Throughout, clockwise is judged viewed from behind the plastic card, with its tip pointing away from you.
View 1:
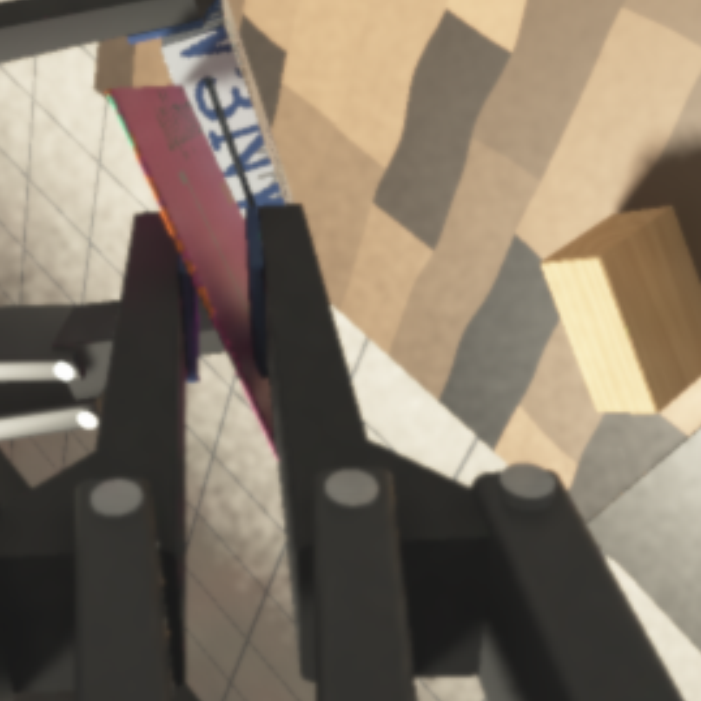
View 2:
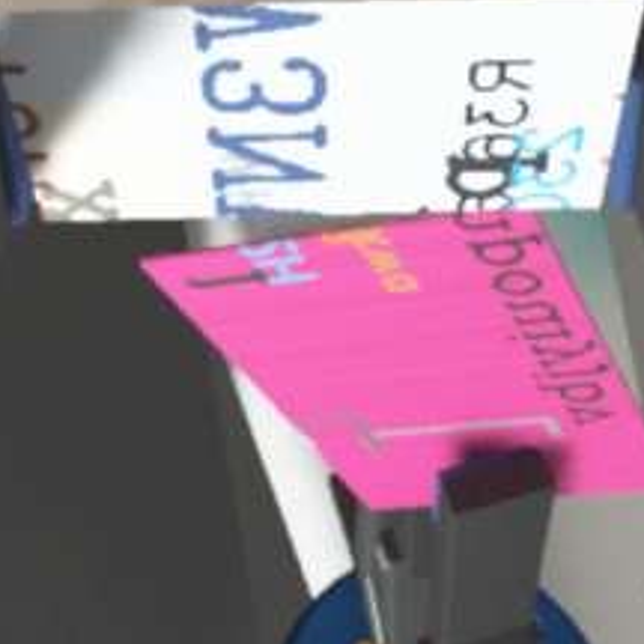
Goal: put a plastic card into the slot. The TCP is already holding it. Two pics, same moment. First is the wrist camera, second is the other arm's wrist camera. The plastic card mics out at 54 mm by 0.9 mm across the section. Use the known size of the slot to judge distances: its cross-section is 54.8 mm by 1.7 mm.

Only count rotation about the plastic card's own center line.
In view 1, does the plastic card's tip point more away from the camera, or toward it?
away
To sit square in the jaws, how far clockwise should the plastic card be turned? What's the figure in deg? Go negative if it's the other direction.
+22
